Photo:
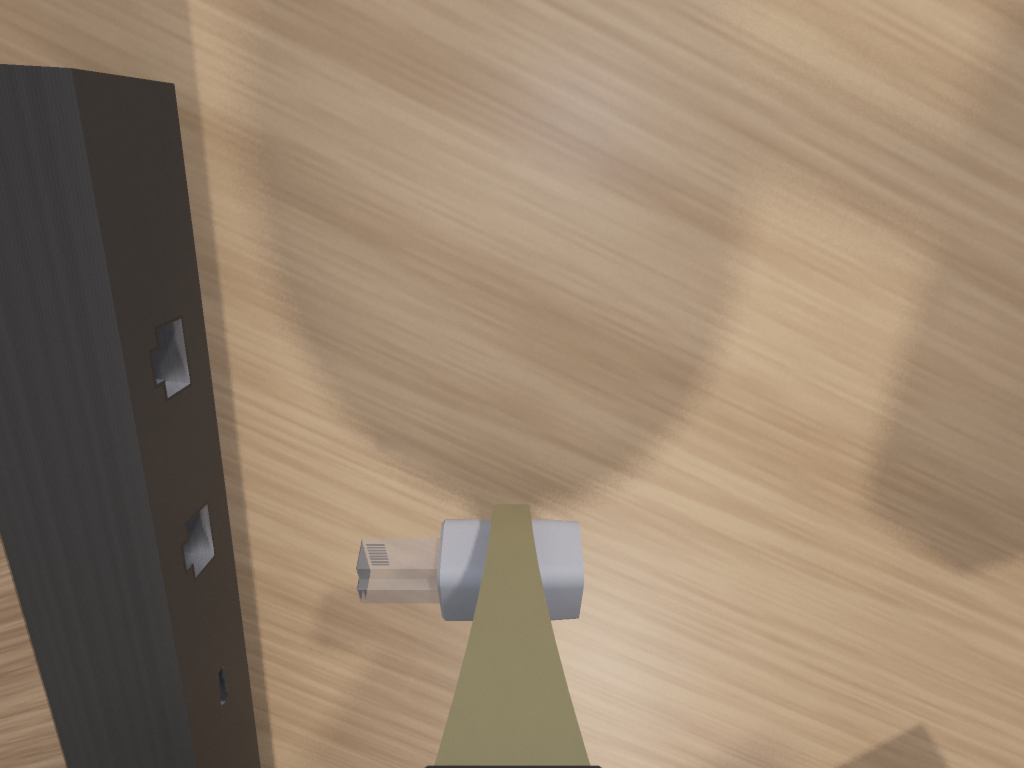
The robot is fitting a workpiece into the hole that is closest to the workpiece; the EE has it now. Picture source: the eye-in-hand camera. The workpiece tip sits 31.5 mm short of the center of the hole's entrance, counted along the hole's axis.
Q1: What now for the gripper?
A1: Tilt the workpiece's tail end 5.3° toward the bottom of the picture, pivoting on its tip. Twist it 21.3° clockwise, as seen from its tail end. Shift the workpiece 2.5 mm toward the top of the picture and 1.8 mm to the near side. Then push it straight in.
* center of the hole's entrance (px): (201, 540)
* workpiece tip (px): (363, 570)
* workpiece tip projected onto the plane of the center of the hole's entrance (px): (202, 554)
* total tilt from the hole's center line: 5.5°
